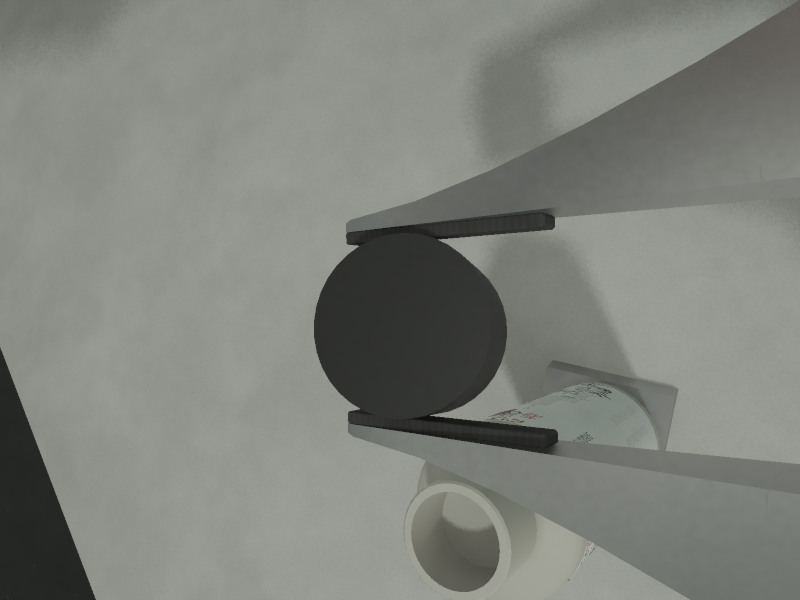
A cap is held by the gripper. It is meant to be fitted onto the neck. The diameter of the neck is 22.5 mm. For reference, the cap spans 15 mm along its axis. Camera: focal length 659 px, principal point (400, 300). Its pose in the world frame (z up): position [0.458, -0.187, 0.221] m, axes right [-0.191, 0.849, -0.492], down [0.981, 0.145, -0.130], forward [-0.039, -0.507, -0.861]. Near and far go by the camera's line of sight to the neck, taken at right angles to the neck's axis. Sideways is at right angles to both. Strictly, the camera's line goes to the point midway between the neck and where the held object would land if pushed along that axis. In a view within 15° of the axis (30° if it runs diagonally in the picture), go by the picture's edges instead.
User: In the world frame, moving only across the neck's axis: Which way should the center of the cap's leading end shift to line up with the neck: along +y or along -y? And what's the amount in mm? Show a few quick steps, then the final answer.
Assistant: Move down in the image ≈ 36.0 mm, along [0.83, 0.54, -0.11]
Move farther from the camera ≈ 16.7 mm, along [0.54, -0.84, -0.07]
y: 36.0 × 0.54 + 16.7 × -0.84 = 5.4 mm
=> 5.4 mm +y

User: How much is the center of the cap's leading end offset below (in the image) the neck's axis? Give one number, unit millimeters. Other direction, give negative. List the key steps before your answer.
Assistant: Leading end at (425, 332), neck at (453, 541)
Gap along the axis ≈ 11.6 mm
Pushed straight on, it lands at (455, 329)
Its miss has a component of 196.8 px up in the image
Scale that way ≈ 5.47 px/mm
Offset = 196.8 / 5.47 = 36.0 mm
=> -36.0

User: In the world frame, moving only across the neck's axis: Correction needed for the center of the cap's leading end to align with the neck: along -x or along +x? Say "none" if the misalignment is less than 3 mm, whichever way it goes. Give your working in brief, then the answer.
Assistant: Move down in the image ≈ 36.0 mm, along [0.83, 0.54, -0.11]
Move farther from the camera ≈ 16.7 mm, along [0.54, -0.84, -0.07]
x: 36.0 × 0.83 + 16.7 × 0.54 = 38.9 mm
=> +x

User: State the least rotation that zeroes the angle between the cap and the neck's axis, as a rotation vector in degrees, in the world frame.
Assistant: [12, 9, -2]

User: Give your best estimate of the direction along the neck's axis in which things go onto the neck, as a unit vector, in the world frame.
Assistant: [-0.13, 0.00, -0.99]

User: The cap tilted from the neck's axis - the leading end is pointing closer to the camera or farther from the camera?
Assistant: Farther

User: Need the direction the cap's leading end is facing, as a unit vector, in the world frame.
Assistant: [0.03, -0.20, -0.98]

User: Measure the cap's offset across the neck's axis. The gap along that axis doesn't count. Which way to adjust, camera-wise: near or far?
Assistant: Far.

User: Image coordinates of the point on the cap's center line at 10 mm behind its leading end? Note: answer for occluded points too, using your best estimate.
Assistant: (408, 327)

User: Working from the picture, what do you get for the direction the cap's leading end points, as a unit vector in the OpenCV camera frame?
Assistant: [0.30, 0.12, 0.94]

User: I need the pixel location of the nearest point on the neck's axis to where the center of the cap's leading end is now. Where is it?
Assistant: (423, 562)

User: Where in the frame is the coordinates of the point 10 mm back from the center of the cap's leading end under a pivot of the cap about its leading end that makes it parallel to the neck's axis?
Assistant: (395, 334)
